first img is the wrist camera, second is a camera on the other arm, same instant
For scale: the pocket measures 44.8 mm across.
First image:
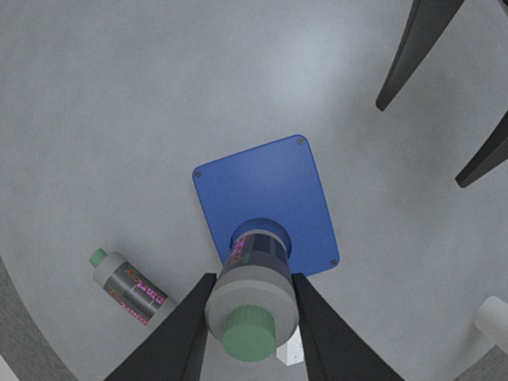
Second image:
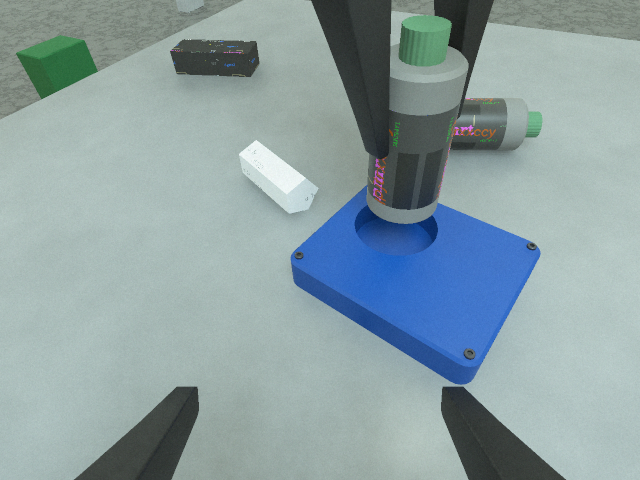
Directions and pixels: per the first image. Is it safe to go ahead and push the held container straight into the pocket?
Yes. It's lined up and straight, so guide it straight in.
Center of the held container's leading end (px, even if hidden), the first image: (258, 254)
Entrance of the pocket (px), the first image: (260, 248)
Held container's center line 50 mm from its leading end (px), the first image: (254, 292)
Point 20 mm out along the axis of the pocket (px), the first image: (259, 258)
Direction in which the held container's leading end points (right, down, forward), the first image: [0.06, -0.09, 0.99]
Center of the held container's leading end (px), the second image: (401, 202)
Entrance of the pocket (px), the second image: (395, 225)
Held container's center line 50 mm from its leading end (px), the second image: (413, 113)
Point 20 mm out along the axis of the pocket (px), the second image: (399, 196)
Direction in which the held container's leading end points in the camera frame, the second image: [0.04, 0.69, 0.72]
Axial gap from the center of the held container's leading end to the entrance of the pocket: 16.4 mm
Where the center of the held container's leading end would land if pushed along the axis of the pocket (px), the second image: (397, 225)
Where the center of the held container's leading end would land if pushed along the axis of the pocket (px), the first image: (259, 246)
